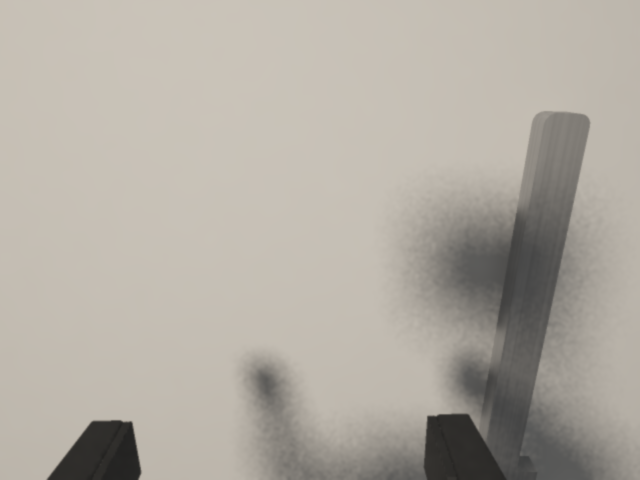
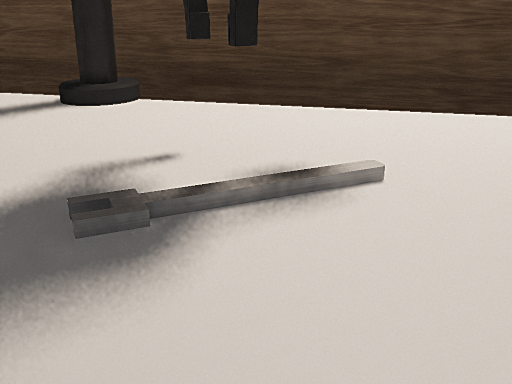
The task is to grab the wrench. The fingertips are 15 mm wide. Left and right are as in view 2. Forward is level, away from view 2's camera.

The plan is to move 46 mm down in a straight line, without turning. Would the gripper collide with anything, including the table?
No
